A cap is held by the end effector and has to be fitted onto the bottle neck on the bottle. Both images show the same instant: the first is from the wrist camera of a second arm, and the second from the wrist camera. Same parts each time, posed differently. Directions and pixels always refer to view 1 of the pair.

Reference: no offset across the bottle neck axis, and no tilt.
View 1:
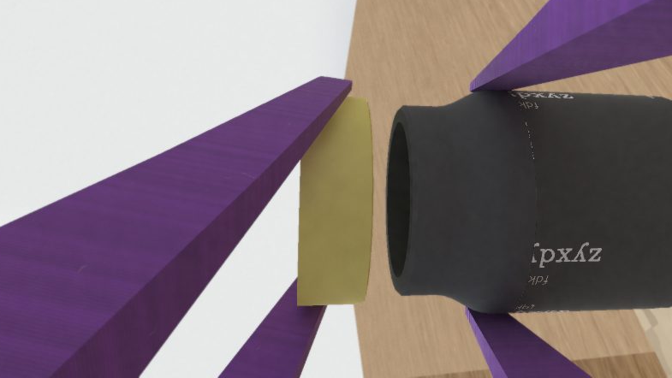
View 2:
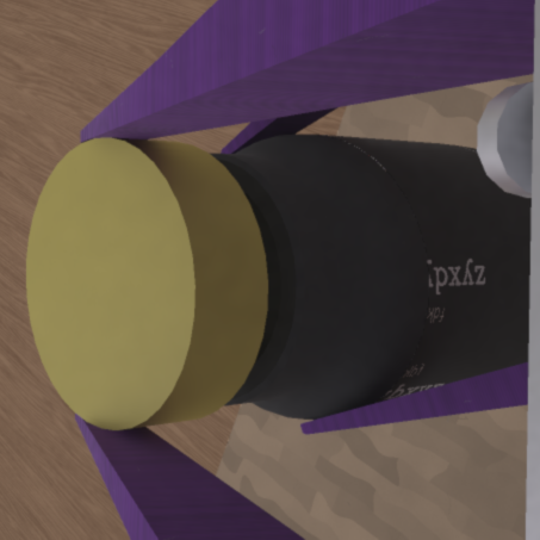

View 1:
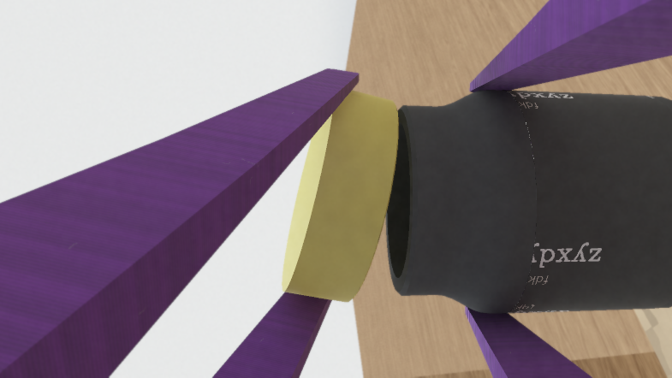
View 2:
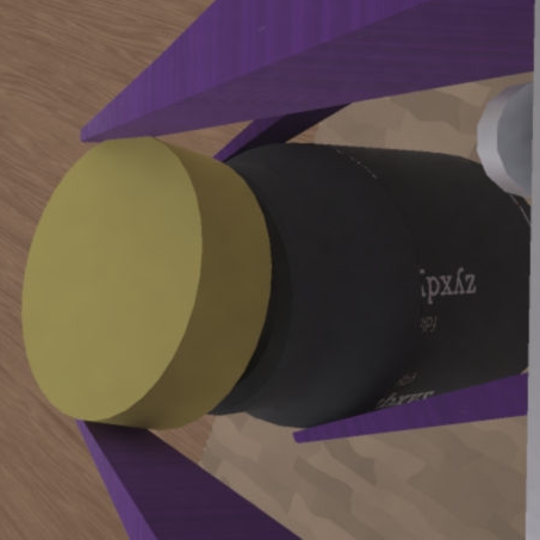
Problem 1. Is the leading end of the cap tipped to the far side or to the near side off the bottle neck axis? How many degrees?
5° to the far side

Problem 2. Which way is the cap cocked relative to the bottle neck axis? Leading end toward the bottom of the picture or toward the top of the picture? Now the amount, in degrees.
12° down

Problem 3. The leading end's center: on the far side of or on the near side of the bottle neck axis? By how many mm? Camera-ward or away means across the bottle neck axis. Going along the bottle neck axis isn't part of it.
0 mm

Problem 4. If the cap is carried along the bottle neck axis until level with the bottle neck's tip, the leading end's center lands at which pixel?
(397, 198)

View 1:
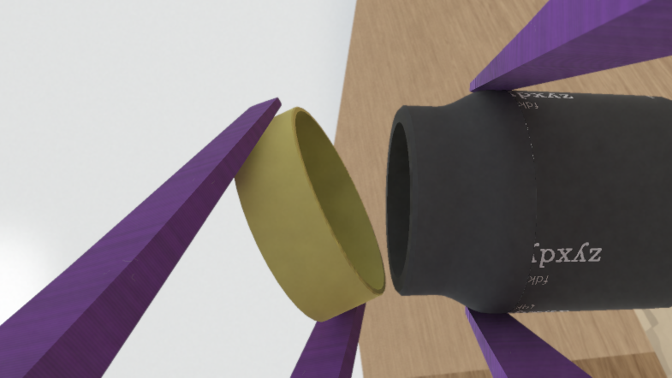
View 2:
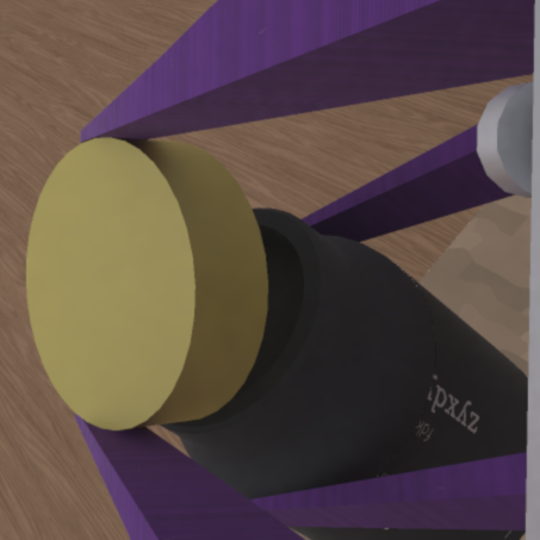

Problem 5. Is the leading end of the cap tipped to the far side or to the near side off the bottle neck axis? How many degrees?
16° to the near side

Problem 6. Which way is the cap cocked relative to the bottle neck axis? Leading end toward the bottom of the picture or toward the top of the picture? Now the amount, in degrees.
25° up

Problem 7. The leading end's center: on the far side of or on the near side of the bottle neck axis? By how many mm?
0 mm

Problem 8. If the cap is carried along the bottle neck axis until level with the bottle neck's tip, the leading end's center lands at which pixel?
(397, 198)
